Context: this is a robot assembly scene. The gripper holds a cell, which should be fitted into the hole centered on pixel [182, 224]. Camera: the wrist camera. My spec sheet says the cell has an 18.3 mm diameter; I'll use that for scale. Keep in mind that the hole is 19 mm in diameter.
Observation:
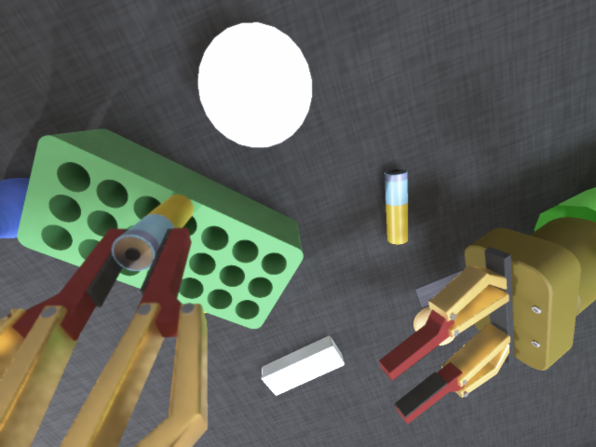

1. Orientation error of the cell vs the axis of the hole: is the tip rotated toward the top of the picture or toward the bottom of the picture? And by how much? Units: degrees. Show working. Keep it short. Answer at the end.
Tip at (179, 207)
50 mm back along its center line: (147, 239)
If it were straight, that would be at (148, 240)
The difference has a component of 1.4 px toward the top of the picture
At about 1.87 px/mm, that's 1.4 / 1.87 = 0.7 mm
Its tail end leans asin(0.7 / 50) = 1° that way, so its tip points toward the bottom of the picture
So: Down, 1 degree
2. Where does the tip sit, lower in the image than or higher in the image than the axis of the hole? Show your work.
Tip at (179, 207), hole at (182, 224)
Gap along the axis ≈ 1.8 mm
Pushed straight in, it lands at (180, 206)
Its miss has a component of 17.8 px toward the top of the picture
Scale that way ≈ 1.41 px/mm
Offset = 17.8 / 1.41 = 12.6 mm
So: Higher
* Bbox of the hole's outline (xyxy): [168, 211, 197, 237]
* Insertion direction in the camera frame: [-0.08, -0.38, 0.92]
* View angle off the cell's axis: 26 degrees
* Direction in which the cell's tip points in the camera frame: [-0.07, -0.36, 0.93]
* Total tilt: 1 degree
